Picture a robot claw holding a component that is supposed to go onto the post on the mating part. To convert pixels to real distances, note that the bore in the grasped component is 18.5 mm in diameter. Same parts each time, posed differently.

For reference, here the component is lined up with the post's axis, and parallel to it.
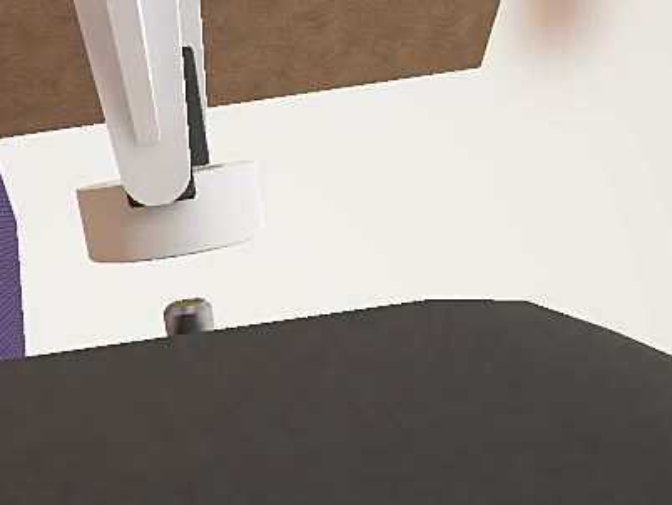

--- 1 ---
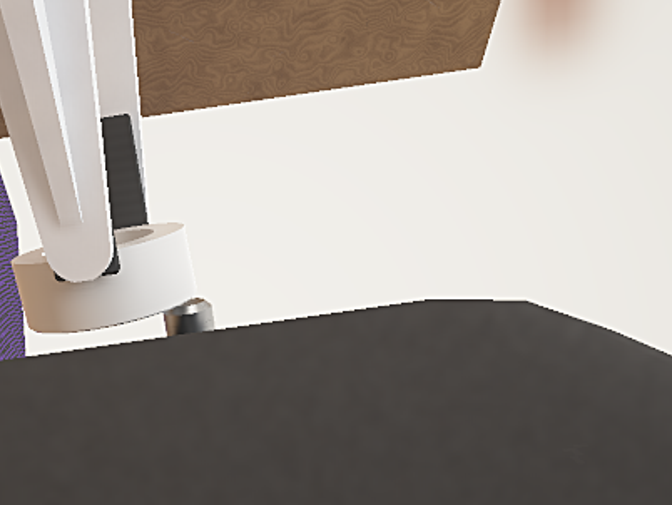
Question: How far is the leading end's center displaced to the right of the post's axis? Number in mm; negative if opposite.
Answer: -12
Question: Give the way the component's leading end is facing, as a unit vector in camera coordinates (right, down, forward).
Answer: [0.19, 0.94, 0.29]

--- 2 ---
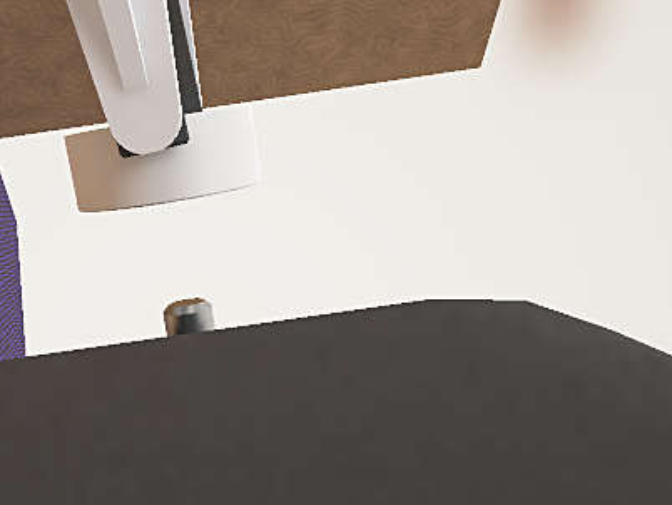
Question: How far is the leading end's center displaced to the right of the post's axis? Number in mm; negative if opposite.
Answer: 0
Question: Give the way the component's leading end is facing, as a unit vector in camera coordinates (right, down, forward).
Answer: [0.16, 0.95, 0.28]
